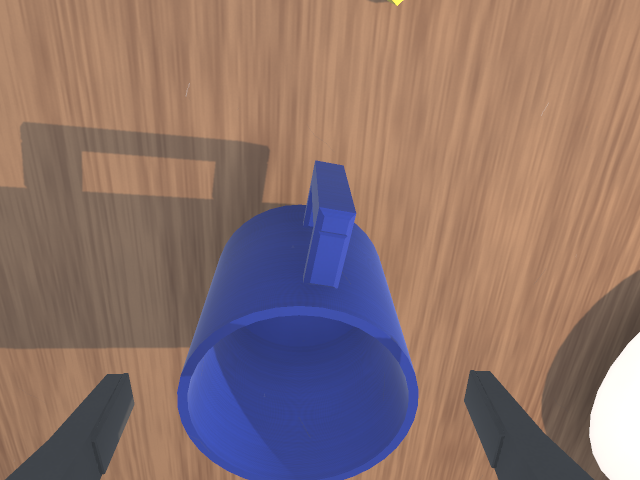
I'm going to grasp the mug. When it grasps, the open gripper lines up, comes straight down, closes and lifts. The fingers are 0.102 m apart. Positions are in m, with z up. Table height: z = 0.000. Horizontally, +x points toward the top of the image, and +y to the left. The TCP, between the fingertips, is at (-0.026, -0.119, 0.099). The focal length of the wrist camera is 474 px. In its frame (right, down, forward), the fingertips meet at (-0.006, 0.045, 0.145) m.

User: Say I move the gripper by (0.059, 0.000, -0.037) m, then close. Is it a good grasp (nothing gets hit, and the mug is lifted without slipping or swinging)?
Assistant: No

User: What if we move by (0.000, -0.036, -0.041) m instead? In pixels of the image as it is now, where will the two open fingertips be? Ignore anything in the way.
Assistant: (263, 308) and (525, 307)

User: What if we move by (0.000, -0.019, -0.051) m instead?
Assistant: (221, 295) and (474, 295)
